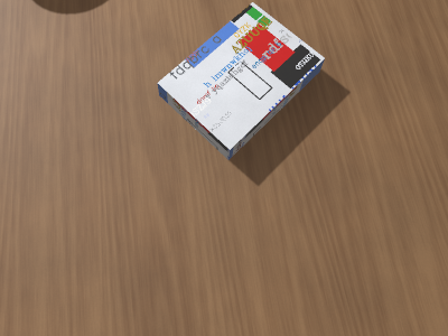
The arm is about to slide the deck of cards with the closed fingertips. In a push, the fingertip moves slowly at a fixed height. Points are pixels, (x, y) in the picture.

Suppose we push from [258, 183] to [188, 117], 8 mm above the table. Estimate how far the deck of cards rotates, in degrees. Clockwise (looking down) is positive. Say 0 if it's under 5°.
38
